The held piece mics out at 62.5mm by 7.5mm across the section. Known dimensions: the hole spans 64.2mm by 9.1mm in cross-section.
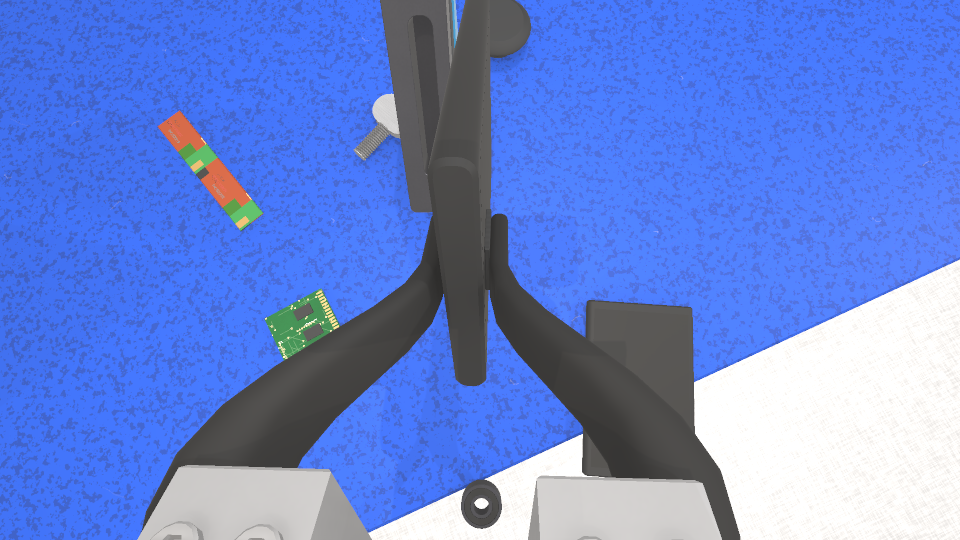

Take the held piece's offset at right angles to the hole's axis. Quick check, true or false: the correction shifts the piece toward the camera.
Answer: False

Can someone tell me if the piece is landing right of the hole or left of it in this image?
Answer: It's landing right of it.

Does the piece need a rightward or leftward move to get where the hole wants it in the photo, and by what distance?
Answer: Leftward, 19.2 mm

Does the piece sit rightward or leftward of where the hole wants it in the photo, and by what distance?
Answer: Rightward, 19.2 mm

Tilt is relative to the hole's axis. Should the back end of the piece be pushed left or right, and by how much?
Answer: Right, 2°

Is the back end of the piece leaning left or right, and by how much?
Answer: Left, 2°

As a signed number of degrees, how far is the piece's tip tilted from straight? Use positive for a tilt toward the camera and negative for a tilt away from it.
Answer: +6°
